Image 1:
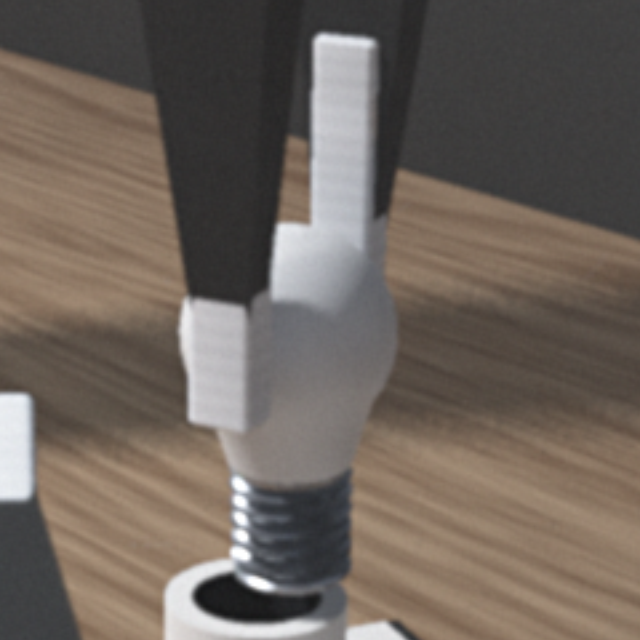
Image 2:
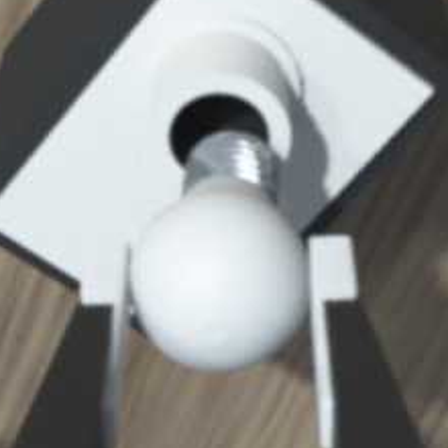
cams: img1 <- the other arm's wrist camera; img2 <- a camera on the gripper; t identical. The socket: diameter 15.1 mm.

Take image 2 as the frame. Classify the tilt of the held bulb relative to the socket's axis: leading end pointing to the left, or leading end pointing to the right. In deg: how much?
Right, 3 degrees
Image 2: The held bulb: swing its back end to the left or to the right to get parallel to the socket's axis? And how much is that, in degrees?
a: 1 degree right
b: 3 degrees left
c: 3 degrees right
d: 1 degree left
c
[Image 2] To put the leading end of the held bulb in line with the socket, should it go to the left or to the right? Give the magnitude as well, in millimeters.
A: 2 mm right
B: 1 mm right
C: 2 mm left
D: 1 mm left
C
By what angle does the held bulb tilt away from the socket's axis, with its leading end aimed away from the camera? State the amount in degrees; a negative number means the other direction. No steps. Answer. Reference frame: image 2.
0
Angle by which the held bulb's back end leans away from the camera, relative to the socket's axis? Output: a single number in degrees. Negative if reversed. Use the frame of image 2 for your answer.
0
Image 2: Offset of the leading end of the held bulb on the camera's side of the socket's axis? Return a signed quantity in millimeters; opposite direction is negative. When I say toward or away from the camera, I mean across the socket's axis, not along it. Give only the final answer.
-4
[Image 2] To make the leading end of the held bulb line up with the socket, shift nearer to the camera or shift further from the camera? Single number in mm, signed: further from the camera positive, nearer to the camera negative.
-4
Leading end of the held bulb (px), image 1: x=292, y=568
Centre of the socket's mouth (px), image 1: x=256, y=596
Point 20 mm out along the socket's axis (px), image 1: x=258, y=434
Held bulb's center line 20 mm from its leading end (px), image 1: x=289, y=408
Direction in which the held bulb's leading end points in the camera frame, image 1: [0.06, 0.91, 0.41]
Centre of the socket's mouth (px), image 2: x=219, y=138
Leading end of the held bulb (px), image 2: x=232, y=171
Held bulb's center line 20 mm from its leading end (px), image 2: x=224, y=243
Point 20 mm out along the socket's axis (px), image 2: x=218, y=207
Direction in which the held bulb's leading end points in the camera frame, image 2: [0.05, -0.53, 0.84]
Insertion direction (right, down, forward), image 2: [0.00, -0.54, 0.84]
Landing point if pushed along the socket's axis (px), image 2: x=232, y=159
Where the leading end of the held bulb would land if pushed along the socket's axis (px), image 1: x=291, y=596
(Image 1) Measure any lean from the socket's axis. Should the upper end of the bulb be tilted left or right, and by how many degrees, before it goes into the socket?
Right, 2 degrees
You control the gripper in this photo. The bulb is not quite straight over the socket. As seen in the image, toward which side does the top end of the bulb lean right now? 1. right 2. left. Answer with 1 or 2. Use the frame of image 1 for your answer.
2
